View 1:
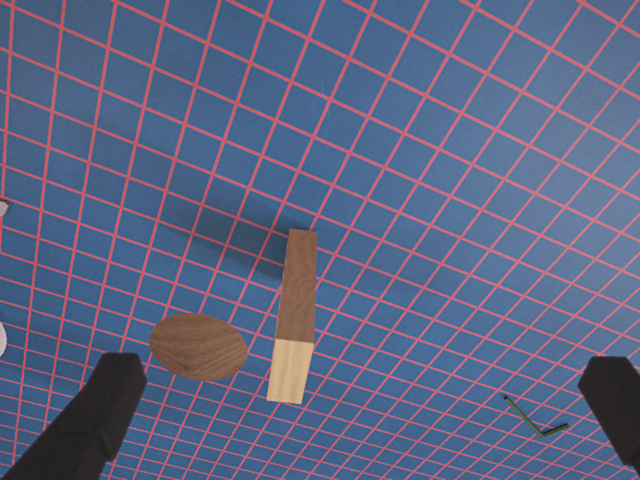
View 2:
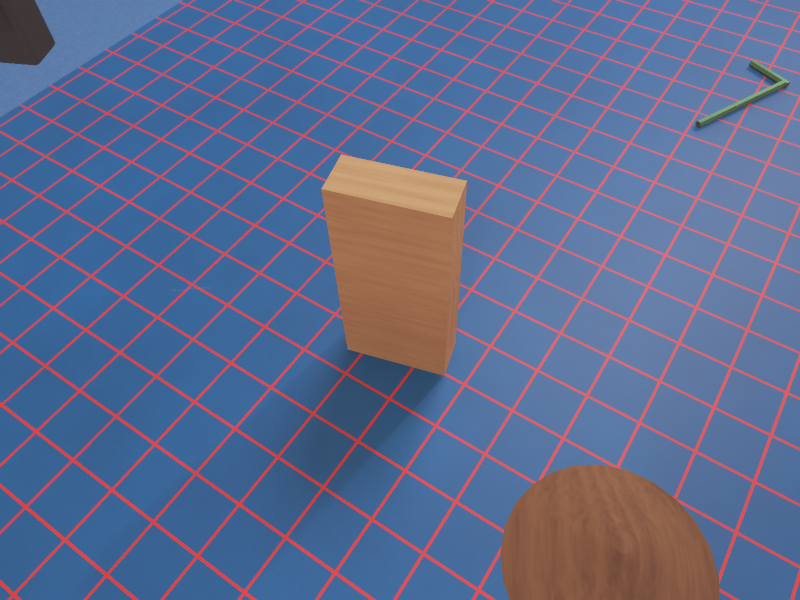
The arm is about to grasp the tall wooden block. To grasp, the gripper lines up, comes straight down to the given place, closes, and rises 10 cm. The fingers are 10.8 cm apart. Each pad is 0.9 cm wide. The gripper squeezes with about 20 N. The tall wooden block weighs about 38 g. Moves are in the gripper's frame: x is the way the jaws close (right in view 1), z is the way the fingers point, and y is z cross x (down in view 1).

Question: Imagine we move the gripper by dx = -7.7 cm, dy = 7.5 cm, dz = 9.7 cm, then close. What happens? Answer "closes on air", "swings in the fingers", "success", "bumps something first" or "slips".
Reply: bumps something first
